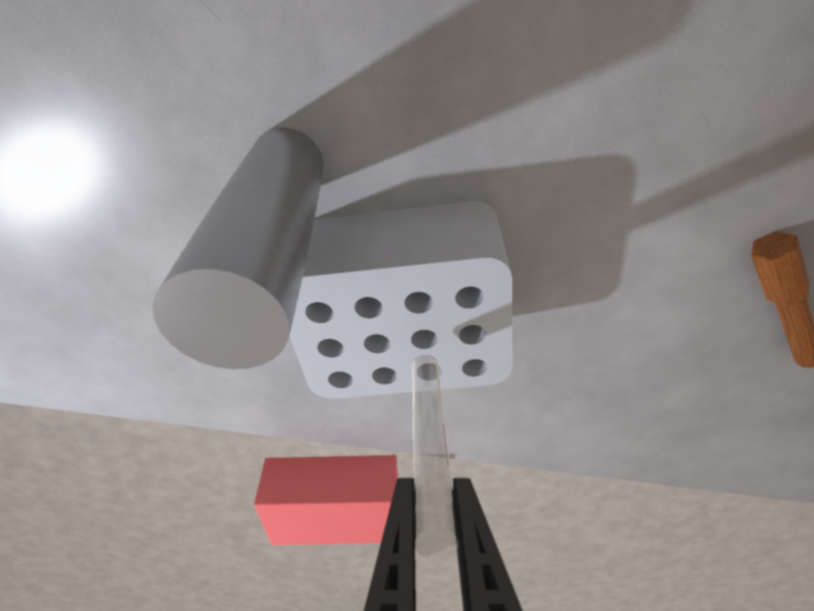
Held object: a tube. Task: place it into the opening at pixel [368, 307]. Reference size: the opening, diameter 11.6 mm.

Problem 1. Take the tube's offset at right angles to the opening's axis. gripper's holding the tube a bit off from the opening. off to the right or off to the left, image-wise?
to the right
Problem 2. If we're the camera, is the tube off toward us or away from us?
away from us
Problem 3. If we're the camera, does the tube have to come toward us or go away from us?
toward us
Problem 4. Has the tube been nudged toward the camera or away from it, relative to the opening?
Away from it
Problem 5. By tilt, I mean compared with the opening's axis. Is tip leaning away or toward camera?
away
